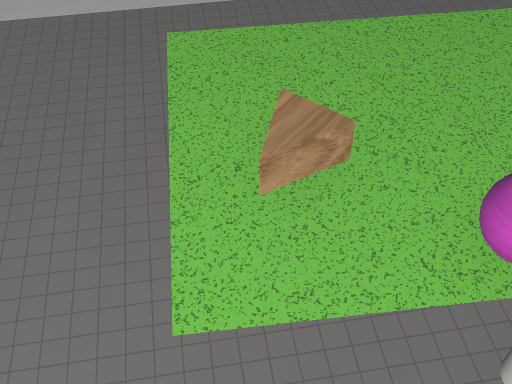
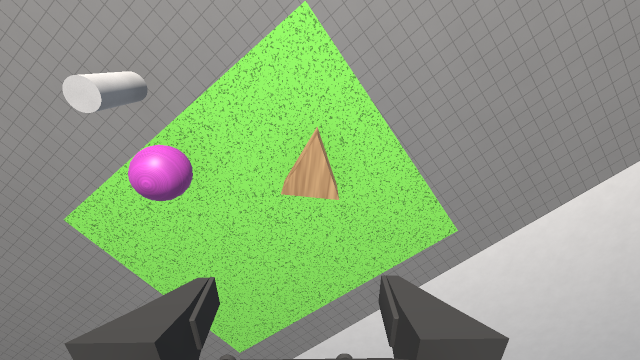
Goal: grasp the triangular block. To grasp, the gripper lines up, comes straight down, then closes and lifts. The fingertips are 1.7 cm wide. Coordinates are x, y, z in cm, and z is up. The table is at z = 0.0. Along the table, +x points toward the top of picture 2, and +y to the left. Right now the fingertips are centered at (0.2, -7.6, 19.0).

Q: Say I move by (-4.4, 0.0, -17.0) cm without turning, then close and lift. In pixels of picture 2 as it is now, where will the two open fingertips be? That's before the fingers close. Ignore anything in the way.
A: (274, 202) and (344, 201)

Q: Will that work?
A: No

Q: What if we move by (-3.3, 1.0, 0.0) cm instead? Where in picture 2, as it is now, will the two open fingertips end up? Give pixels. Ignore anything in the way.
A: (208, 337) and (355, 336)

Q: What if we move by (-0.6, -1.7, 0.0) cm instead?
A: (254, 299) and (412, 297)

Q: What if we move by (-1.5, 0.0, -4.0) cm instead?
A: (242, 259) and (364, 258)

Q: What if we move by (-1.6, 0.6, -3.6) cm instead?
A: (230, 265) and (355, 264)

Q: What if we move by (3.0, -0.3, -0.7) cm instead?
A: (220, 228) and (388, 226)

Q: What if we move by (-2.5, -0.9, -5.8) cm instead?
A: (263, 254) and (372, 253)

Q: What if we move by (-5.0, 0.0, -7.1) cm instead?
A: (257, 269) and (355, 268)

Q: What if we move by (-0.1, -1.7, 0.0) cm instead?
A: (254, 291) and (415, 290)
